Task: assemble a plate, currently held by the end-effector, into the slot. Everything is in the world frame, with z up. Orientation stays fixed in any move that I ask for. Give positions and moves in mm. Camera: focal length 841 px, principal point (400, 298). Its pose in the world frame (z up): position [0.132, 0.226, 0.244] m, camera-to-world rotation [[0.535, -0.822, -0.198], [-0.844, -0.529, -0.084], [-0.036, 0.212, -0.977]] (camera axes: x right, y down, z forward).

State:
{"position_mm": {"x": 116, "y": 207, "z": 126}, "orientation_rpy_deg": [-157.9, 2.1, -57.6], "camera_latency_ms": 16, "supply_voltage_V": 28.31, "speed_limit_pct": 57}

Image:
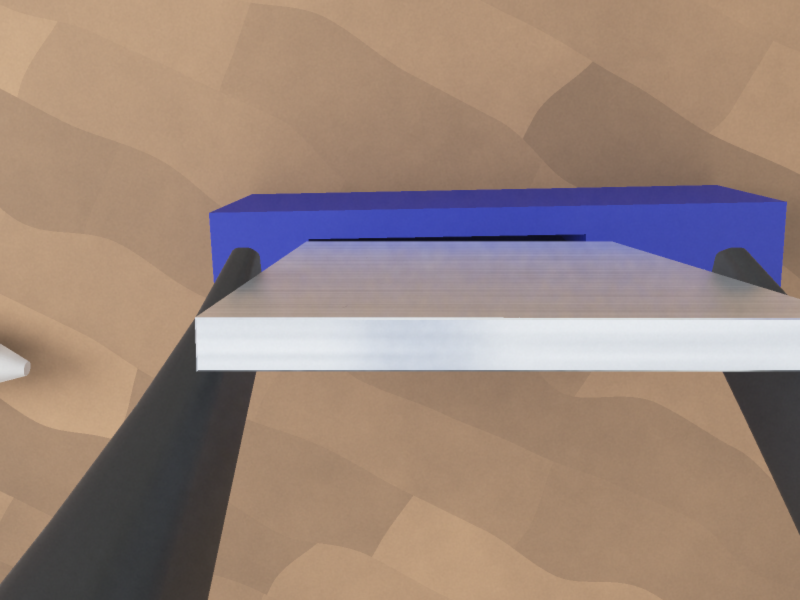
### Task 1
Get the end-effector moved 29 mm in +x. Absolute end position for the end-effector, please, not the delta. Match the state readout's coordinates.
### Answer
{"x": 145, "y": 207, "z": 126}
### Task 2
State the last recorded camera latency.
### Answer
16 ms
